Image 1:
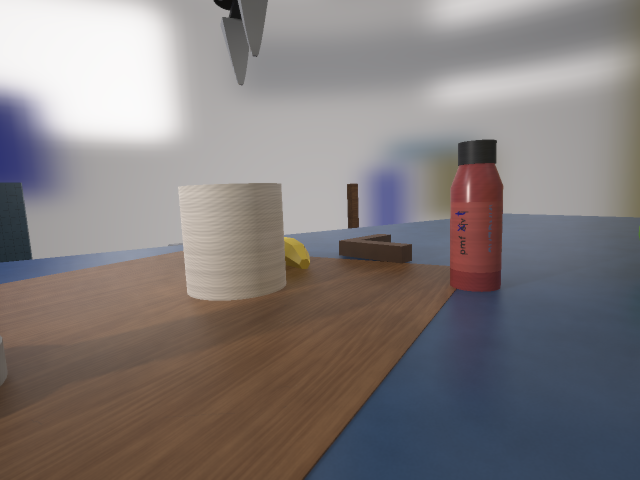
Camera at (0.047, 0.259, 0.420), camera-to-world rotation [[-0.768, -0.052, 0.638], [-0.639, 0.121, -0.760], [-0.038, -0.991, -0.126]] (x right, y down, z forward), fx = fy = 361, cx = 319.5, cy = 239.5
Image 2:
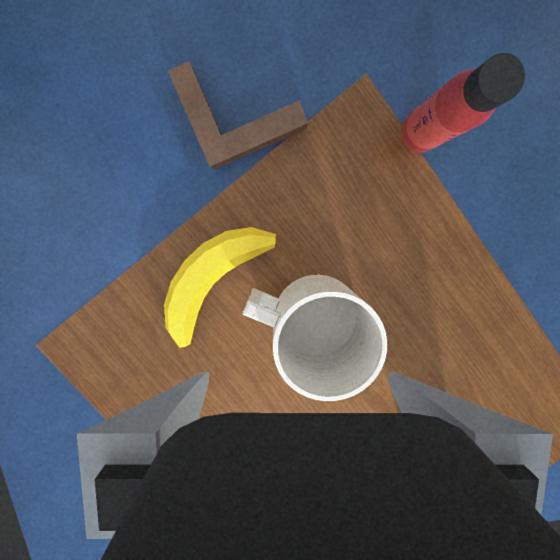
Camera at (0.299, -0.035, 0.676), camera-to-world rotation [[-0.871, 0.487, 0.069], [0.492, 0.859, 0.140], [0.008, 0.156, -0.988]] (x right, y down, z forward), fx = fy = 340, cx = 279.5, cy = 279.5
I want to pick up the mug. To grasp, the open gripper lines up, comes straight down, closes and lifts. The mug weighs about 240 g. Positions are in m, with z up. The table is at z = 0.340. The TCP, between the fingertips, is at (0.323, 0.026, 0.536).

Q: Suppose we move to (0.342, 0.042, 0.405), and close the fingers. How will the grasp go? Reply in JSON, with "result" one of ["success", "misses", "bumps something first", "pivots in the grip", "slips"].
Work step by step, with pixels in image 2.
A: Open fingertips: (229, 334) and (325, 335)
Their height above the table: 0.065 m
Way in: clear.
The fingers overlap it by 0.025 m from their tips.
Width at the pads: 0.004 m
Once gripped, the pads press on it about 5° from head-on.
Weight: about 240 g
Center of mass: (315, 325), 0.036 m horizontally from the middle of where it's gripped
The pads can hold that.
Answer: {"result": "success"}

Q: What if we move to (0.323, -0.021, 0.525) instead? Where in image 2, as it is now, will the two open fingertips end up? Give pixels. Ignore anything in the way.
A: (157, 279) and (333, 280)

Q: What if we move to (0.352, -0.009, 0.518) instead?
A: (124, 328) and (288, 329)
